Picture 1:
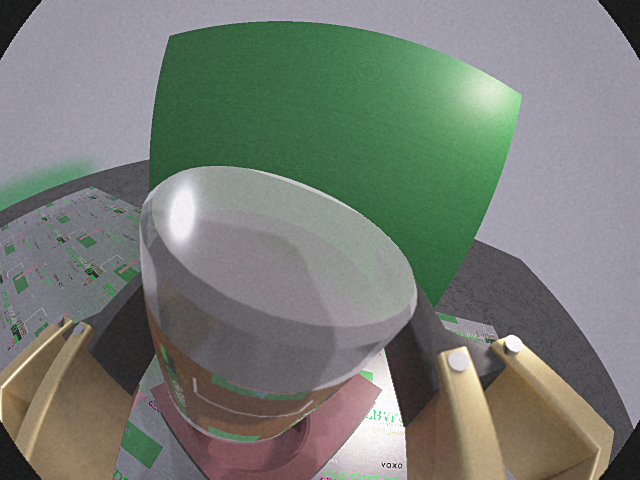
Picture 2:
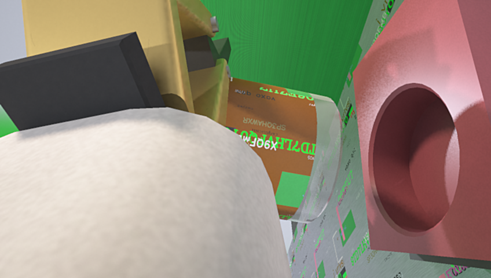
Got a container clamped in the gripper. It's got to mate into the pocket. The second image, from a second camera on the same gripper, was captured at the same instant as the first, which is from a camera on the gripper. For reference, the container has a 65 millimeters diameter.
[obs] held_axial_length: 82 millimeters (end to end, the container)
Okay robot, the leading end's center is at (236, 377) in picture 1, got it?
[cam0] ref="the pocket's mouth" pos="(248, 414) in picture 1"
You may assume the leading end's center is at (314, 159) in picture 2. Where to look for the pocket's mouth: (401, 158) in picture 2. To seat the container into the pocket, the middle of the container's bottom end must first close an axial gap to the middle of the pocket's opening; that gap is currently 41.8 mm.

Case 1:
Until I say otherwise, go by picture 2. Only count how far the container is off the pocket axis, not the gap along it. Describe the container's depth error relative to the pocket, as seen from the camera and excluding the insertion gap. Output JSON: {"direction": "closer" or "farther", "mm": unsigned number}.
{"direction": "farther", "mm": 6.8}
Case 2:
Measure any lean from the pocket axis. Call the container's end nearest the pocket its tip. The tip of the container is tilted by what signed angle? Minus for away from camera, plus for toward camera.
-5°
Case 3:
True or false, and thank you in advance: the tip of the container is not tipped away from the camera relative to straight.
False
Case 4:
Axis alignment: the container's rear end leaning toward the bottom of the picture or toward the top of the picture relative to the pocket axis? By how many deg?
8 degrees up
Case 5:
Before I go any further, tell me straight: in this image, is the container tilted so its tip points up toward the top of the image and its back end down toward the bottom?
No
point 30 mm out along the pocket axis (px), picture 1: (247, 397)
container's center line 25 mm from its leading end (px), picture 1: (245, 351)
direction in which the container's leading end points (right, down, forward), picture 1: [-0.39, 0.82, 0.42]
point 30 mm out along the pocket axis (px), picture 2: (342, 155)
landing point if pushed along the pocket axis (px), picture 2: (394, 163)
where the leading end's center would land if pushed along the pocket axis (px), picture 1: (239, 406)
